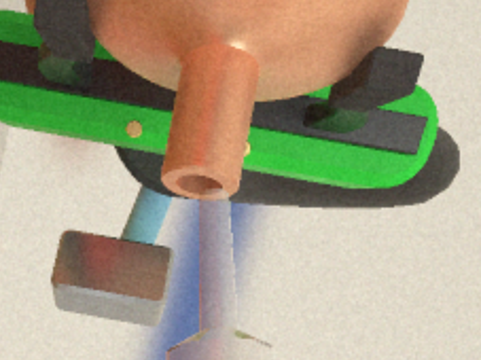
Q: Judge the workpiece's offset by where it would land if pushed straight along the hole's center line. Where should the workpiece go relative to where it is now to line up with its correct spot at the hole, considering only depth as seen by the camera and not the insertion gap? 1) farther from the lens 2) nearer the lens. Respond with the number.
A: 1

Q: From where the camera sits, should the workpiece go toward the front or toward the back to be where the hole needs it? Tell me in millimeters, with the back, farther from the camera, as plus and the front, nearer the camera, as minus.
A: +20 mm

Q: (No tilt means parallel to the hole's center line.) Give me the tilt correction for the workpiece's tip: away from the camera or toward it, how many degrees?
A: Toward the camera, 7°

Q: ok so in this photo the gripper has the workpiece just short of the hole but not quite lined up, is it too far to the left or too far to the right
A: too far to the right

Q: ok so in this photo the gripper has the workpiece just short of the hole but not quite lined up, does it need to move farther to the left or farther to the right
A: farther to the left

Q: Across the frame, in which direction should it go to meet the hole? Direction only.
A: left

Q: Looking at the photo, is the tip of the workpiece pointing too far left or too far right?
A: It's pointing too far left.

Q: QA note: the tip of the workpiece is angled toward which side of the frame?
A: Left
